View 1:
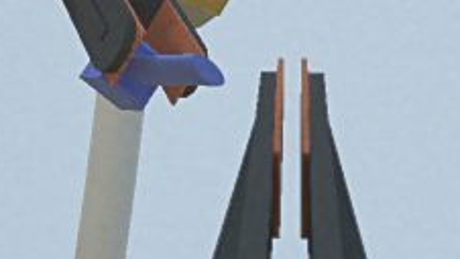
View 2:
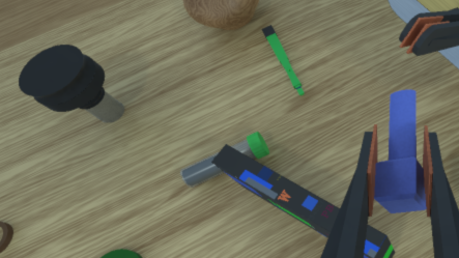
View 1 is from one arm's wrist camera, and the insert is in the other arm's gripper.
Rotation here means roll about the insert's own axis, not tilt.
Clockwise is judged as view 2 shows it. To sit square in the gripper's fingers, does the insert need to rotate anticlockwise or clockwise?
Clockwise
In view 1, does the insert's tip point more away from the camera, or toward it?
Toward
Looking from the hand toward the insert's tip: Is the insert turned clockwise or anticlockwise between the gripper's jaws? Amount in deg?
Anticlockwise, 20°
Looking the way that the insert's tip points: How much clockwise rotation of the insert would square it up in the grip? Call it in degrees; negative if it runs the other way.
20
